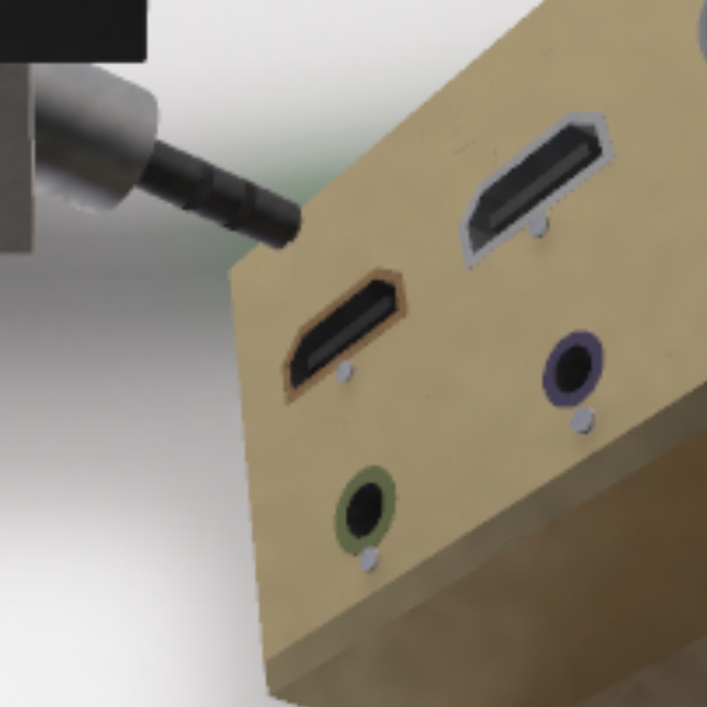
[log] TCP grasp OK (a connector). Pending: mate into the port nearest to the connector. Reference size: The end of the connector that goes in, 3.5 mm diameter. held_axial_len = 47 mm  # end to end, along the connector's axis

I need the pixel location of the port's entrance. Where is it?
(573, 369)
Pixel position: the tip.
(290, 228)
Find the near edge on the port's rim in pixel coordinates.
(589, 376)
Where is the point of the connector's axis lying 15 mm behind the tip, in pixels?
(106, 145)
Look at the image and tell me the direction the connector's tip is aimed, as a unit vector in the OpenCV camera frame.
[0.84, 0.36, 0.41]
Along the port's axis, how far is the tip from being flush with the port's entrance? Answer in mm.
29.6 mm
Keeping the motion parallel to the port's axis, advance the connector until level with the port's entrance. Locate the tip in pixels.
(605, 369)
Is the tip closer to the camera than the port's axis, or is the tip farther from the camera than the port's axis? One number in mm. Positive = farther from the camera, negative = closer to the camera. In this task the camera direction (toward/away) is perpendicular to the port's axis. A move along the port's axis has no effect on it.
-3.2
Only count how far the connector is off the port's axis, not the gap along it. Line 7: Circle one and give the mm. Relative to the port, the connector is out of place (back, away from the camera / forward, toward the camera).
Forward, toward the camera, 3.2 mm
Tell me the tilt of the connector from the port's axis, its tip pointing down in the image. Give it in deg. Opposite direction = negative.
0
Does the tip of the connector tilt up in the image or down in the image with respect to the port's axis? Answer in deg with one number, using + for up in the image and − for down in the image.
0
